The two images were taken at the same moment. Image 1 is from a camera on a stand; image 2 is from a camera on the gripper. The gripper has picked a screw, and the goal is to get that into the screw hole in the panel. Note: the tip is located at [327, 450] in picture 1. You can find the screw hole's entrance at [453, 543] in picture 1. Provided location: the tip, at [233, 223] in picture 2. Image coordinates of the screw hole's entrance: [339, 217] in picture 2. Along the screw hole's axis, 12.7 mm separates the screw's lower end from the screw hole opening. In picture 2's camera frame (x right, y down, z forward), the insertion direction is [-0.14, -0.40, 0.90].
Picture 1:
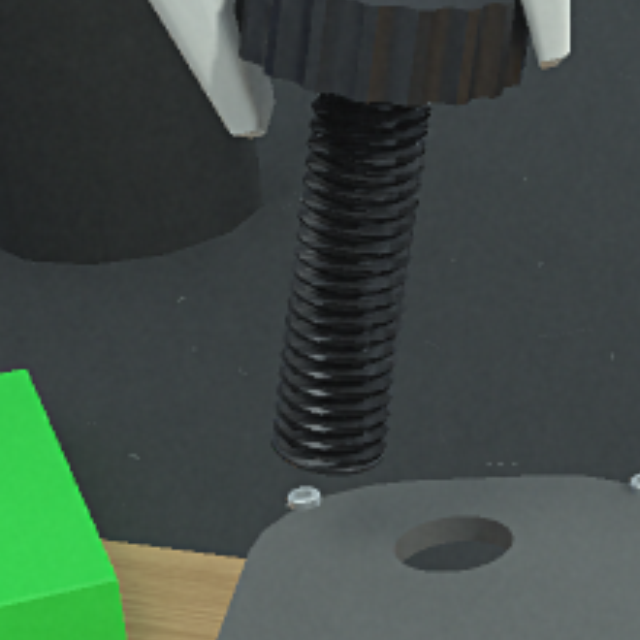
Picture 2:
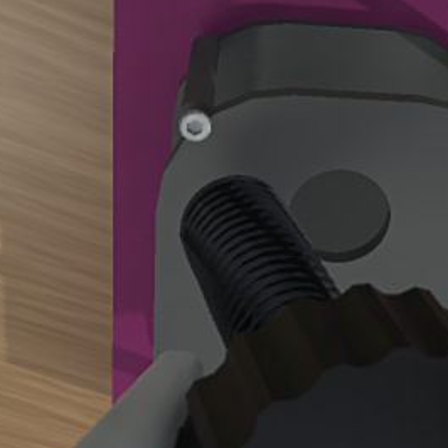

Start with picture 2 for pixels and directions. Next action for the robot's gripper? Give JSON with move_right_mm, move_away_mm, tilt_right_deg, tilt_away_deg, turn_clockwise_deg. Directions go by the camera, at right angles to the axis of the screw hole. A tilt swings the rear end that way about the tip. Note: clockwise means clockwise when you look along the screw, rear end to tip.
{"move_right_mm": 15.9, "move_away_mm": 5.9, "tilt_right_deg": -13, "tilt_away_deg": -1, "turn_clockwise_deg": 0}
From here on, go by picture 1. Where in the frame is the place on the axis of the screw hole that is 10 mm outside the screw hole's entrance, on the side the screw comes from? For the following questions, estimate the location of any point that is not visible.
[446, 477]
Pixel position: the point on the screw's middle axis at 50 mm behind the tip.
[371, 107]
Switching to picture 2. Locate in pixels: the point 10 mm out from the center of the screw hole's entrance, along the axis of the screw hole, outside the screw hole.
[343, 244]
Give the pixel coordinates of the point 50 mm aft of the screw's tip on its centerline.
[329, 409]
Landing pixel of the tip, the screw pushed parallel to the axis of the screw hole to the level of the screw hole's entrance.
[234, 188]
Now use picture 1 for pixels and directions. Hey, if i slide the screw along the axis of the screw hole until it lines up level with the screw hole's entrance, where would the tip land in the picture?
[338, 534]
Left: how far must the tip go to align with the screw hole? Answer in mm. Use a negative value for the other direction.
-15.5
